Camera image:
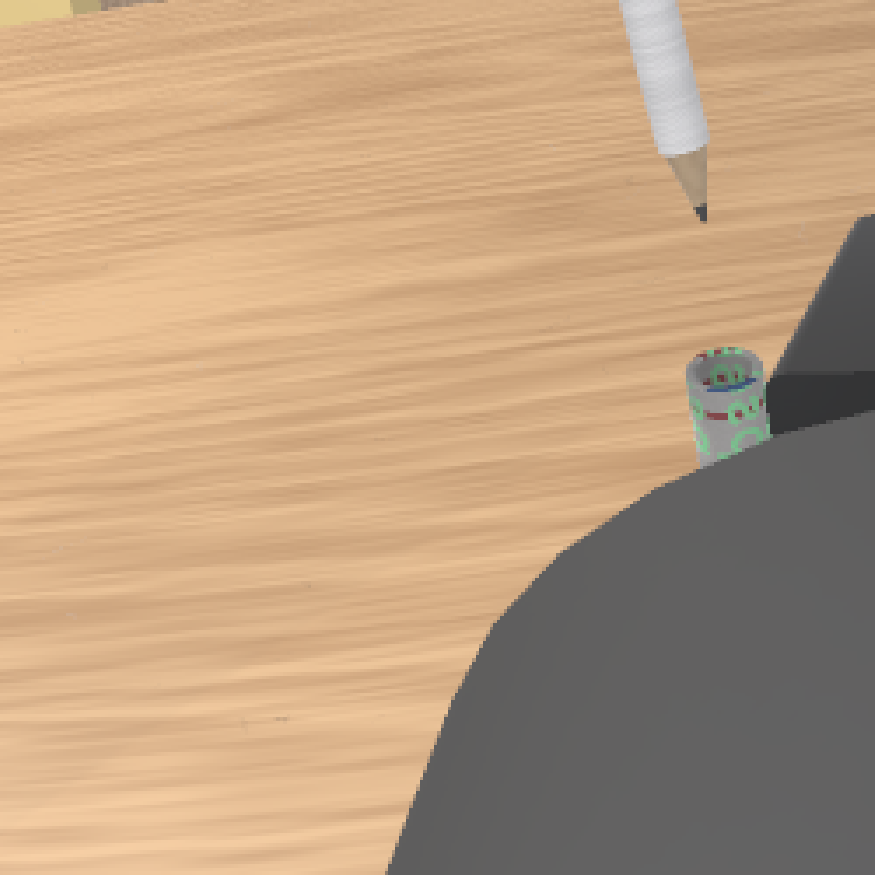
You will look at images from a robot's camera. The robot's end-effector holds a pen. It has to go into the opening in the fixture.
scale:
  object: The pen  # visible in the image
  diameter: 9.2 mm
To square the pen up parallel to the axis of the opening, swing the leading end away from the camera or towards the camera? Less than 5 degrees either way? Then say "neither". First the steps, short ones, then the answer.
If it were straight, the pen would be seen about 62° from end-on
It's seen about 69° from end-on
Its back end leans 69 - 62 = 7° away from the camera, so its leading end points towards the camera
=> away

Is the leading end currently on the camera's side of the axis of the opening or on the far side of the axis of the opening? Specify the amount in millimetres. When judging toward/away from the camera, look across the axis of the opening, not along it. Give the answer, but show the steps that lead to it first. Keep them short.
Leading end at x=705, y=221, opening at x=724, y=367
Gap along the axis ≈ 30.1 mm
Pushed straight in, it lands at x=723, y=367
Its miss has a component of 0.0 px towards the camera
Scale that way ≈ 3.06 px/mm
Offset = 0.0 / 3.06 = 0.0 mm
=> 0.0 mm
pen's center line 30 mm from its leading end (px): x=662, y=57
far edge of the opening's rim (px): x=721, y=351
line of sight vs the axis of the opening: 56 degrees
